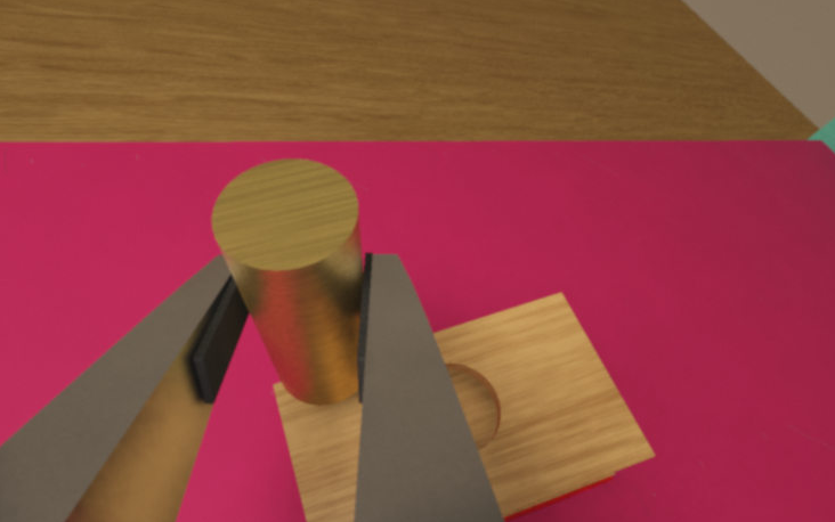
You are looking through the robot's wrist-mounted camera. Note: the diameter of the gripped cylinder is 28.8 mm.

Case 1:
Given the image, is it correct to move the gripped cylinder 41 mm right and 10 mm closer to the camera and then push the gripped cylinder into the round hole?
No. Tilt the gripped cylinder's tail end 4° closer to the camera, pivoting on its tip. Then make that move, and slide it straight in.

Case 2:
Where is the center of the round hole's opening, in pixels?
(452, 408)

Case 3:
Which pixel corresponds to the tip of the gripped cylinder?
(323, 361)

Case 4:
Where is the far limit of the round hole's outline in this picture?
(450, 363)

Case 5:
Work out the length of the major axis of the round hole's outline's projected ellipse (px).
98

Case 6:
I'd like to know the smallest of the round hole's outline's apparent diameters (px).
91

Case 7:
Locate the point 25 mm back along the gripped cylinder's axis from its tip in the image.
(314, 322)

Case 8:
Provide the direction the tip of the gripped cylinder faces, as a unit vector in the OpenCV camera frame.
[0.01, 0.53, 0.85]

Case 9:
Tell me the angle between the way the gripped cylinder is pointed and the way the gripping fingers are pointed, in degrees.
65

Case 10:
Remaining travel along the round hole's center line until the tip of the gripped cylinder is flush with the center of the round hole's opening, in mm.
16 mm

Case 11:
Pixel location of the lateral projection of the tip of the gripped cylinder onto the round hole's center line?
(458, 393)
